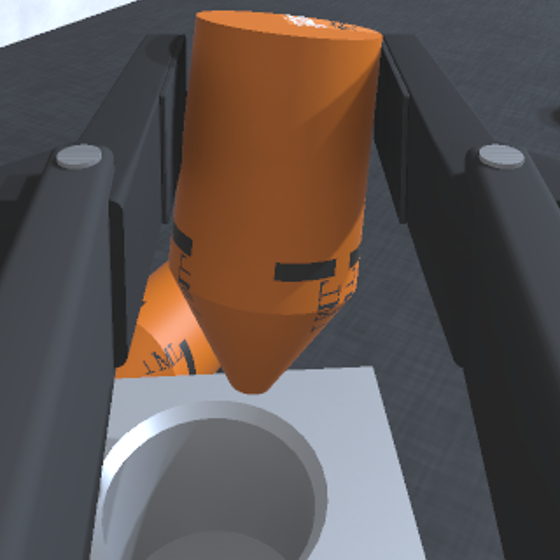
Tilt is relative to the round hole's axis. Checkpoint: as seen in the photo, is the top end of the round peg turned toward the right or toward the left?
right
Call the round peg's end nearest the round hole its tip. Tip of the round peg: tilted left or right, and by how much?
Left by 6.8°
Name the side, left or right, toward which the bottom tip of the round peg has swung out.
left
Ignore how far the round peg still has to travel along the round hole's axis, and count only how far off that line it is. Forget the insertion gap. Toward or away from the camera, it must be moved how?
Toward the camera
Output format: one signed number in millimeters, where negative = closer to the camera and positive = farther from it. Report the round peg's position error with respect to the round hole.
4
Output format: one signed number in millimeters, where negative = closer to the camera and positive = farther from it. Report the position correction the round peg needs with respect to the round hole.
-4
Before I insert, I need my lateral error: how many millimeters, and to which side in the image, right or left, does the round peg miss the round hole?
7 mm, right
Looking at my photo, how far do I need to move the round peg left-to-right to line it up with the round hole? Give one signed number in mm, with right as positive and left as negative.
-7 mm
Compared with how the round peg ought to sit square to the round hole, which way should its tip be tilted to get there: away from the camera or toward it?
Away from the camera
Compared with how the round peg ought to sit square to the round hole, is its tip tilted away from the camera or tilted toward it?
Toward it
